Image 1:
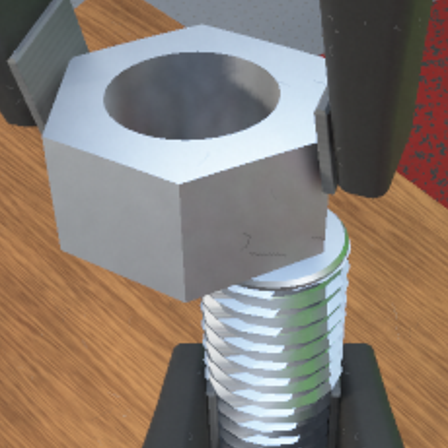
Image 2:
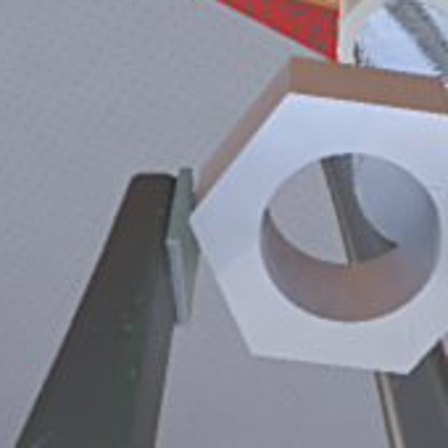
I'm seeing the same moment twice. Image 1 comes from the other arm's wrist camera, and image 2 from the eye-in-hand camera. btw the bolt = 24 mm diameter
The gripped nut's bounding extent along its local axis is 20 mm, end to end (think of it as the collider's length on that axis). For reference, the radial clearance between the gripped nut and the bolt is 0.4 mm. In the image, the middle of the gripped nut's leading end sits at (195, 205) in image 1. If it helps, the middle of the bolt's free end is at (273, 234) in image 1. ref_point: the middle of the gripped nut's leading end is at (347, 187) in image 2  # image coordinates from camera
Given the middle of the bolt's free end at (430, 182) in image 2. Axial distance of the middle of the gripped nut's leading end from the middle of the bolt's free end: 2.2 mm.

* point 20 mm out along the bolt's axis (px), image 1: (273, 122)
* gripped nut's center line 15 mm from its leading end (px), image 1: (192, 124)
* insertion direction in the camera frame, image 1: [0.00, 0.66, 0.75]
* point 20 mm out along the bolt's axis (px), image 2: (439, 231)
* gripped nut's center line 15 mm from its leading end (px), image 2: (349, 225)
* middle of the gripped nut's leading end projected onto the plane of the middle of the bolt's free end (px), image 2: (347, 183)
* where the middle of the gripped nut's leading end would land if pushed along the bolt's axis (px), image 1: (196, 217)
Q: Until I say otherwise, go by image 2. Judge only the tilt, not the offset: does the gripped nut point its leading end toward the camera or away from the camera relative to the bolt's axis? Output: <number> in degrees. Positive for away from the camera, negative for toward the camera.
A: -1
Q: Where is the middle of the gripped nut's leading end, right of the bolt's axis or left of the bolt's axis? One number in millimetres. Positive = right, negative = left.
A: -12.7
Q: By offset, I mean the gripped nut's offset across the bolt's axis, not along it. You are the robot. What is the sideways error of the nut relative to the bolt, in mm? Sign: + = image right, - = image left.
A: -12.7 mm
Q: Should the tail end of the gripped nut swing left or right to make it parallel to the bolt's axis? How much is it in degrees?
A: left, 2 deg
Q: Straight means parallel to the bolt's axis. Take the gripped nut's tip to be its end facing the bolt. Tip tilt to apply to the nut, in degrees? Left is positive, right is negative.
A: -2°
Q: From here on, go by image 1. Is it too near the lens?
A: No
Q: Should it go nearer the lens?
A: Yes
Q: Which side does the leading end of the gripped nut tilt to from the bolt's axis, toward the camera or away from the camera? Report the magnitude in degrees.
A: away, 1 deg
